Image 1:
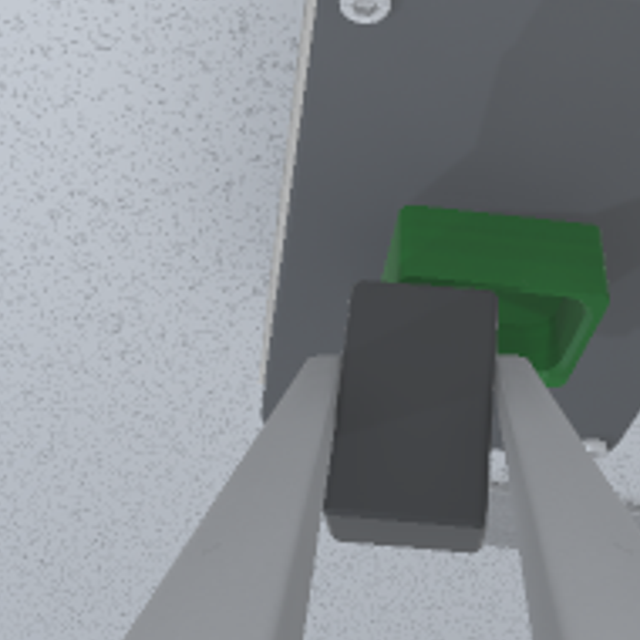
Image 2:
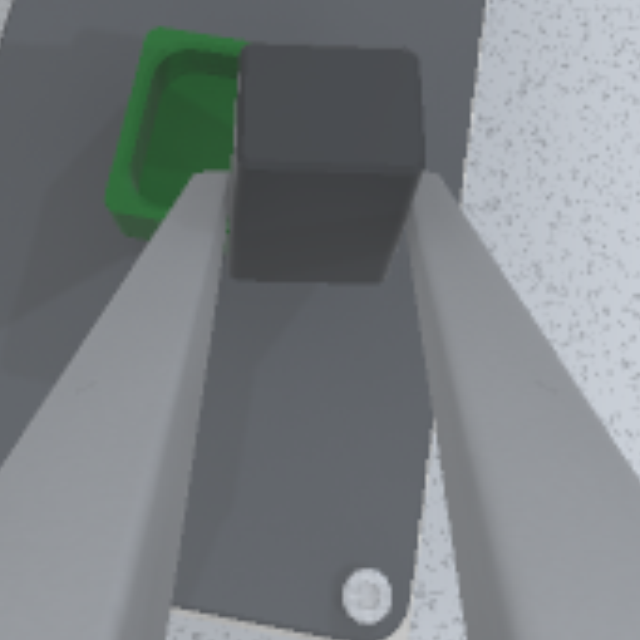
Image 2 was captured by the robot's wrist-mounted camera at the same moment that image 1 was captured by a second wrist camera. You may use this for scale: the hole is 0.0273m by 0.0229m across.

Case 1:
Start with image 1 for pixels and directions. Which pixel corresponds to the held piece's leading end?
(425, 306)
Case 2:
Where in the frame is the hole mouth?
(487, 335)
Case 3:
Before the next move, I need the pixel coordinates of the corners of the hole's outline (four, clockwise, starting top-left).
(412, 285), (595, 303), (553, 380), (388, 365)
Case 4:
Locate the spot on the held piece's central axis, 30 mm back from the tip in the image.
(405, 522)
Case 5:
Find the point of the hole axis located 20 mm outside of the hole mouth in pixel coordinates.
(493, 456)
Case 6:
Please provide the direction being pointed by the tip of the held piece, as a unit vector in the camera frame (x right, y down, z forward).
[0.09, -0.86, 0.51]
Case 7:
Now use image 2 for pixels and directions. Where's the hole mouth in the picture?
(237, 133)
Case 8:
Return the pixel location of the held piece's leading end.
(307, 225)
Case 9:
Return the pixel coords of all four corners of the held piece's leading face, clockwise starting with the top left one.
(236, 172), (377, 177), (382, 281), (232, 277)
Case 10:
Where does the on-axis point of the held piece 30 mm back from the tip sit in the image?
(330, 110)
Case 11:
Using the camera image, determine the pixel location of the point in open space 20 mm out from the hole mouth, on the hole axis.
(228, 79)
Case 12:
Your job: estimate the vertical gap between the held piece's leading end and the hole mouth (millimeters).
3.8 mm
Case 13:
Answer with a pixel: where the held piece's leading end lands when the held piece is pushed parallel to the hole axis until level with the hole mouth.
(307, 233)
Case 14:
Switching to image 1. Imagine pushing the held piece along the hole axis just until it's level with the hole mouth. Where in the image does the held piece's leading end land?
(425, 284)
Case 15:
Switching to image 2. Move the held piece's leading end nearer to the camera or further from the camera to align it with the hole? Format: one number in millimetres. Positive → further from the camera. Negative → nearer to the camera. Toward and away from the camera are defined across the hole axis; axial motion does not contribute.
14.9
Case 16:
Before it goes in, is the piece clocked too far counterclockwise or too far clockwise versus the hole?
counterclockwise
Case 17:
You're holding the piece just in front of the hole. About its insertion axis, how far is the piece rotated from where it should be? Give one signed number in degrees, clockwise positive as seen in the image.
-10°
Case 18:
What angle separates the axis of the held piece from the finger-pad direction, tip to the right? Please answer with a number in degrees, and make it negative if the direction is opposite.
-5
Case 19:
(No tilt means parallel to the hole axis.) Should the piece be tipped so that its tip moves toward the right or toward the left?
Its tip should move toward the right.
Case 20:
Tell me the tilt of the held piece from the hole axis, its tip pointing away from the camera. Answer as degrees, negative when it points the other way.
-9
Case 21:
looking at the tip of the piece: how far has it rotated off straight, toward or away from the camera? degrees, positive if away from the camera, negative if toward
-9°
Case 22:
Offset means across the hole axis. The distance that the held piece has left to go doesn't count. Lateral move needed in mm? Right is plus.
-7.9 mm
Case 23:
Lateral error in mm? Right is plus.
7.9 mm
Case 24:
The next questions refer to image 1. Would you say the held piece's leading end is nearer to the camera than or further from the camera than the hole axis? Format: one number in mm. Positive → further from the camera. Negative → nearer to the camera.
-14.3
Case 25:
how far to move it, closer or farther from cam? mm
farther, 14.3 mm
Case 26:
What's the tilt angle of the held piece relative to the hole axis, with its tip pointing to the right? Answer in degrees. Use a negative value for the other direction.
5
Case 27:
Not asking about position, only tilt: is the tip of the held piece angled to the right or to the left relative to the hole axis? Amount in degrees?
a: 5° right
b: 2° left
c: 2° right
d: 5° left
a
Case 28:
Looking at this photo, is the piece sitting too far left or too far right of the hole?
It's sitting too far left.
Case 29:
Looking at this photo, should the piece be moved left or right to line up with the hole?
It should be moved right.
